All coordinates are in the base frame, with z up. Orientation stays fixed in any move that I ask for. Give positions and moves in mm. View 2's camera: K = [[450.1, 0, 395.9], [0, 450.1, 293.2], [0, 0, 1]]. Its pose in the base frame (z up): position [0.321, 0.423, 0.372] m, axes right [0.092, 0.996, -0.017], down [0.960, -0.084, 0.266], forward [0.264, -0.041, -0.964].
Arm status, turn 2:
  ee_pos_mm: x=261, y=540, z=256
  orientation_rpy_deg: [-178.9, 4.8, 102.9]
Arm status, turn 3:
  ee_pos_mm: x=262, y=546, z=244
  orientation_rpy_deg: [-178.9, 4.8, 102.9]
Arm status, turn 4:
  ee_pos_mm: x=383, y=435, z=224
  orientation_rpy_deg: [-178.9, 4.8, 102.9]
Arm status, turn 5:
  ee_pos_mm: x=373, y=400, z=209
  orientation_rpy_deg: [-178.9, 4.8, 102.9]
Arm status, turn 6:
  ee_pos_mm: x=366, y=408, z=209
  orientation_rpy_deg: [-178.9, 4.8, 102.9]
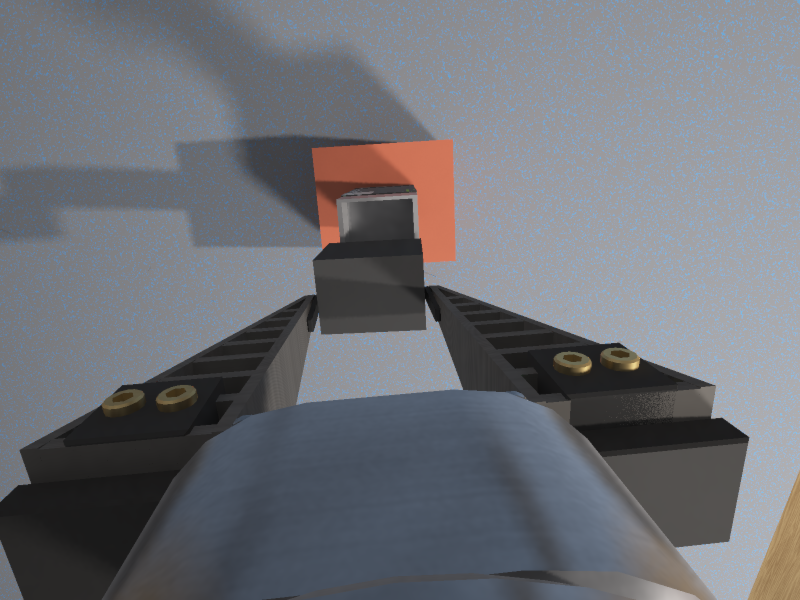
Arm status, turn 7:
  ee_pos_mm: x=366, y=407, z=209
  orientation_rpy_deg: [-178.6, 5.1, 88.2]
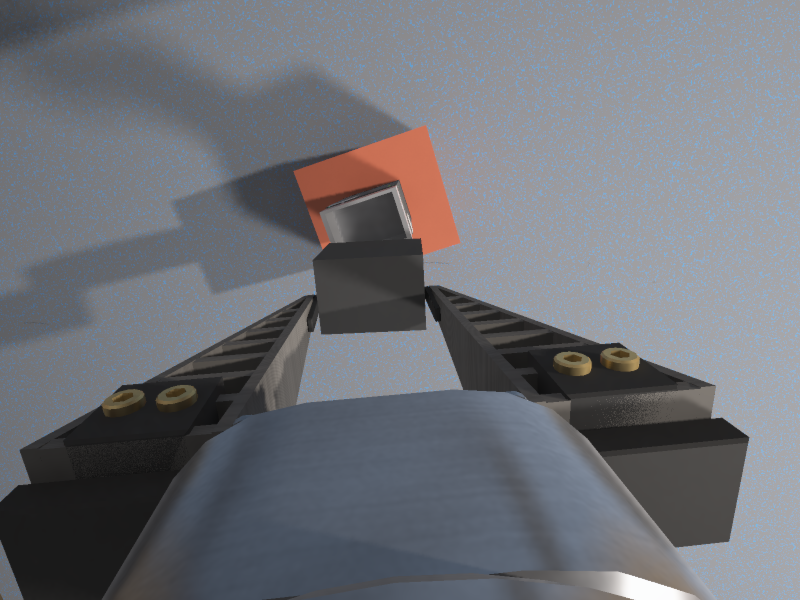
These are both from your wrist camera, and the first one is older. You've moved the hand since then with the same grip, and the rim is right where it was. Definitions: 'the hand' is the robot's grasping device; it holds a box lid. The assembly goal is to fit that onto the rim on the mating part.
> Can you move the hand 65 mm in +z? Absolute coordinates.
x=366, y=407, z=274
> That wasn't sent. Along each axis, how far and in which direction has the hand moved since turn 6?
x=0, y=-1, z=0
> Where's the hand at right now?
x=366, y=407, z=209
